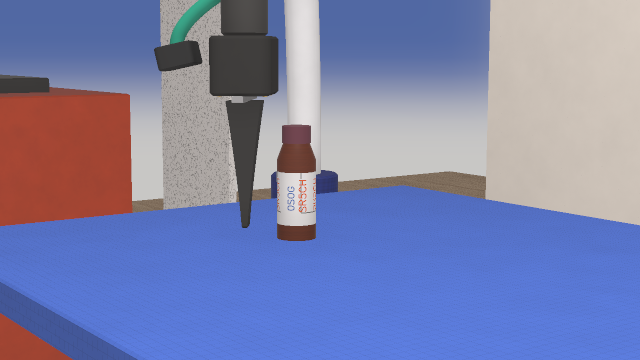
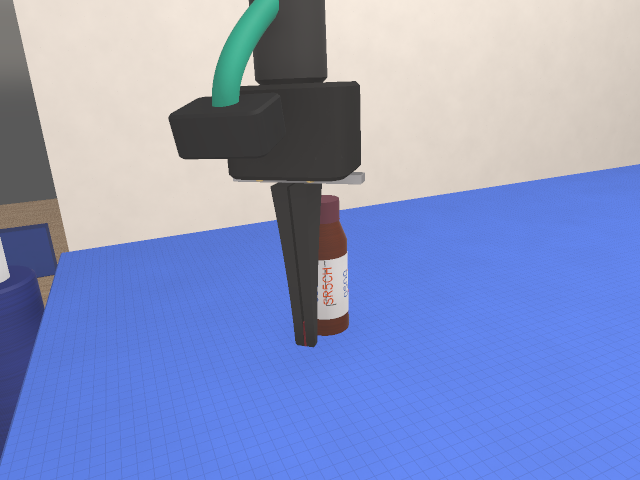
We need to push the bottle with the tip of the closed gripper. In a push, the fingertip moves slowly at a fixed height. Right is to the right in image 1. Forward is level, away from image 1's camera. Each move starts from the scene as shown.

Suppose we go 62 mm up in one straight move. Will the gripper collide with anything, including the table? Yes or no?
No

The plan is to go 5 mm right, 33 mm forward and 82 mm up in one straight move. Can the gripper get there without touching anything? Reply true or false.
true

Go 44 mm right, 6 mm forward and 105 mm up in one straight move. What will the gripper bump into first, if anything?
The bottle

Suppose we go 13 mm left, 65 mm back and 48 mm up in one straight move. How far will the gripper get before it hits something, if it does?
All the way
